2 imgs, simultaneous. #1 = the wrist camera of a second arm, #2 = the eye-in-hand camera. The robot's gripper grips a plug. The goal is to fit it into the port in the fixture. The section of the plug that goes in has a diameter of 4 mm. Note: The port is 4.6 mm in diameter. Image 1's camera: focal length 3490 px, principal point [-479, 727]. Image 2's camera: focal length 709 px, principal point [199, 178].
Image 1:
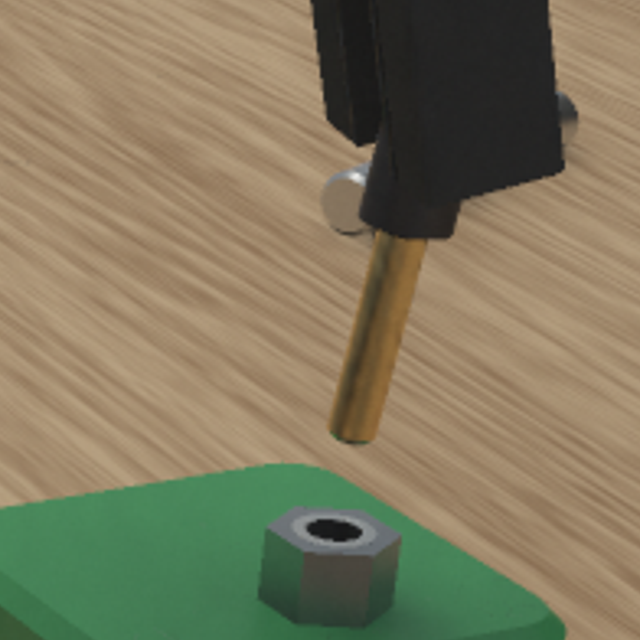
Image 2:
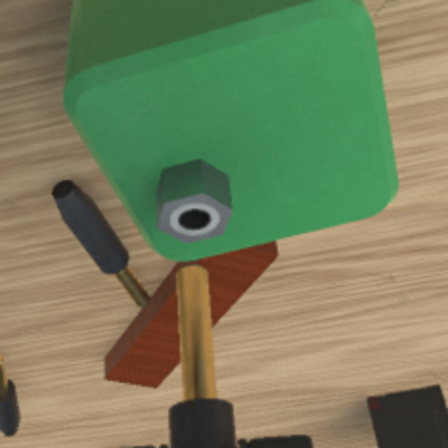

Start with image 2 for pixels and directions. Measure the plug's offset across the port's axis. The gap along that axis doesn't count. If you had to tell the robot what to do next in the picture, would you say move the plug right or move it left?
I'd say move it right.
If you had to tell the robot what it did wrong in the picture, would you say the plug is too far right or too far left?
I'd say it's too far left.
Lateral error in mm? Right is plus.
-0.9 mm
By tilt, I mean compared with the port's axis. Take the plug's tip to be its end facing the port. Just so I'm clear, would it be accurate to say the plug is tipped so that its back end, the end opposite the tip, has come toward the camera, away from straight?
No
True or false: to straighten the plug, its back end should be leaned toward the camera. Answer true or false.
true
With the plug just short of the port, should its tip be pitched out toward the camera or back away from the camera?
Back away from the camera
